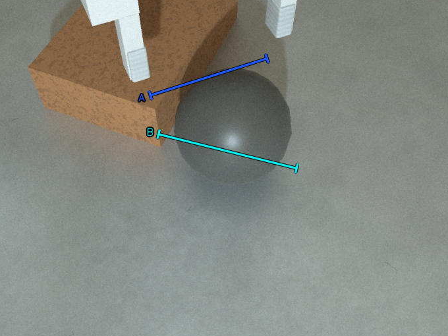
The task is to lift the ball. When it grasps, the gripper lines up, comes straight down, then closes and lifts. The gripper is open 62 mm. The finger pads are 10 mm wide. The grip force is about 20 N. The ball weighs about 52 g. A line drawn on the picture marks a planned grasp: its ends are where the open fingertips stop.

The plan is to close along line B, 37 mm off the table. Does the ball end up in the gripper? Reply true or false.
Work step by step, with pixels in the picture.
Open fingertips: [158, 134] and [296, 168]
Way in: clear.
The fingers overlap it by 12 mm from their tips.
They meet a corner or a slope.
That's too steep for friction to hold.
Answer: false
